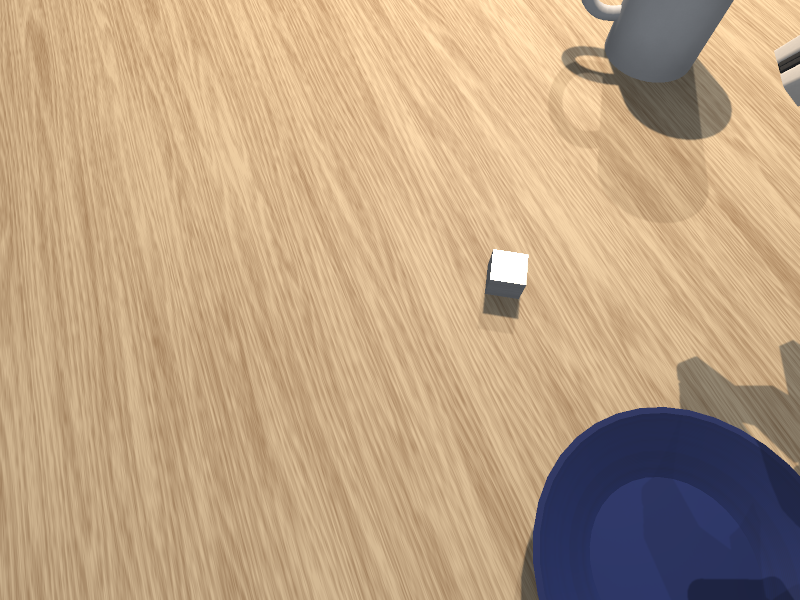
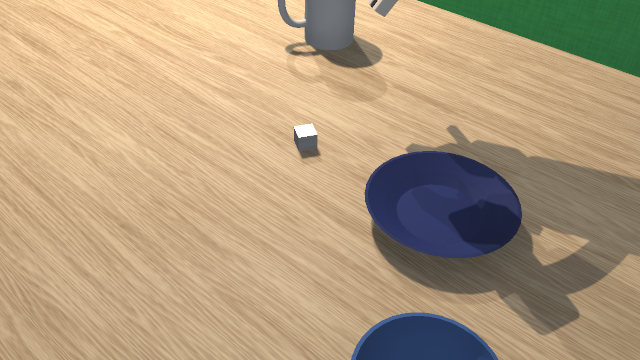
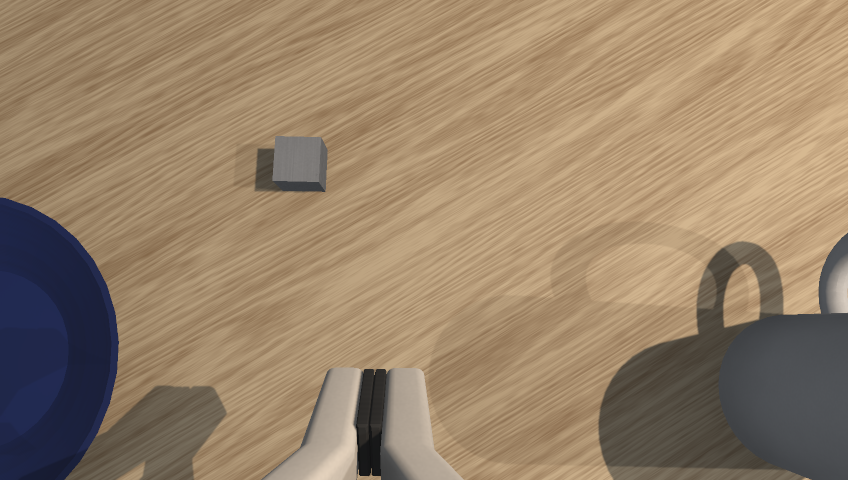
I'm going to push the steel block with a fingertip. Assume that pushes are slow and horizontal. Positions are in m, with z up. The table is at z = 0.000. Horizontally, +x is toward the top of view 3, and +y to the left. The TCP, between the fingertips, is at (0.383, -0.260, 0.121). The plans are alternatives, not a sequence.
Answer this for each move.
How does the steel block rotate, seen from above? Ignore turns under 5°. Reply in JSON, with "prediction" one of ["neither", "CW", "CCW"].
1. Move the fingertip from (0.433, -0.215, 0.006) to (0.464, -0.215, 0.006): {"prediction": "neither"}
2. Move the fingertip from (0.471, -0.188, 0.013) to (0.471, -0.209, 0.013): {"prediction": "neither"}
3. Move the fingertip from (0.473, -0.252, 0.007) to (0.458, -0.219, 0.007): {"prediction": "CW"}
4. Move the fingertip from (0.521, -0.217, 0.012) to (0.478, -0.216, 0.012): {"prediction": "neither"}
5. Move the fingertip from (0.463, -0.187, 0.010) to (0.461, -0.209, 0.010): {"prediction": "CCW"}
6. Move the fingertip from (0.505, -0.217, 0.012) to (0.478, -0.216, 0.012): {"prediction": "neither"}
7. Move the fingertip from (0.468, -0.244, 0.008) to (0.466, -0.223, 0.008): {"prediction": "CW"}
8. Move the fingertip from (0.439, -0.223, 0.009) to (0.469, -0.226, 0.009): {"prediction": "CCW"}
